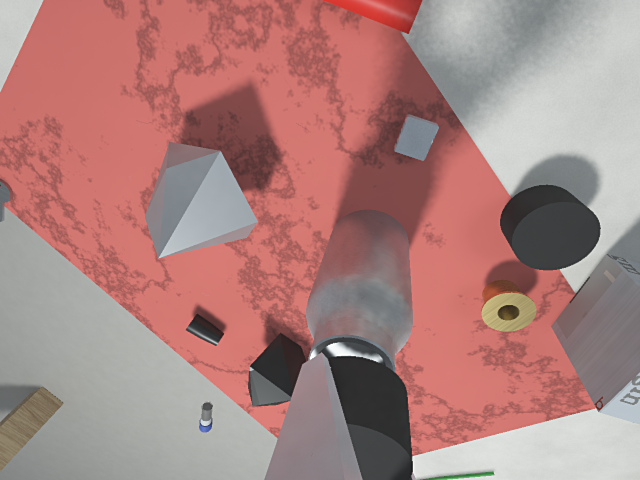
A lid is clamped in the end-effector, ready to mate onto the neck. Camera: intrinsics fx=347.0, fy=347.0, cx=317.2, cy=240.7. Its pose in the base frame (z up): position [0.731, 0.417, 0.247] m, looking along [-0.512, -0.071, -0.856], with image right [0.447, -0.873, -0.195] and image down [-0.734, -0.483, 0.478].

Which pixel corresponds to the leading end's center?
(352, 392)

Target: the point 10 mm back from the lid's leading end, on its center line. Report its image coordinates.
(351, 412)

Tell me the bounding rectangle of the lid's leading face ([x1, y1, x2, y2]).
[300, 355, 407, 425]

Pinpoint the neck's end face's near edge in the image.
(354, 338)

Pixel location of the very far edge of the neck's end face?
(347, 395)

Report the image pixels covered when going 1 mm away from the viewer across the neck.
1.4

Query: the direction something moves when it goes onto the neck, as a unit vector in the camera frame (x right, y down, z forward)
[0.20, -0.48, 0.86]

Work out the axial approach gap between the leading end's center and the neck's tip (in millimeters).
15

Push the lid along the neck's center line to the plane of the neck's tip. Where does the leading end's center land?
(356, 366)

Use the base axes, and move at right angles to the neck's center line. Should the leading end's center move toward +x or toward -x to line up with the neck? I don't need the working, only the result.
-x

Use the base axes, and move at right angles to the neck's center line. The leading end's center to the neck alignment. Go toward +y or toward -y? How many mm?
1 mm +y

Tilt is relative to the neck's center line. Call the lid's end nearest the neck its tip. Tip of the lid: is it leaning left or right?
Left.

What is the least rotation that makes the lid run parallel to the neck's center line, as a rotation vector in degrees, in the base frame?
[-3, 0, 0]

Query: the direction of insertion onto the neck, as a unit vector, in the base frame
[0.00, 0.00, -1.00]

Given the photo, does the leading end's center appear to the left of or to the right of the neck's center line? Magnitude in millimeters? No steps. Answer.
2 mm right

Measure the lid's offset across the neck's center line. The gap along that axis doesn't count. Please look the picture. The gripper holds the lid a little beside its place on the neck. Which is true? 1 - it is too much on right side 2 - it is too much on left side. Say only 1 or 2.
1
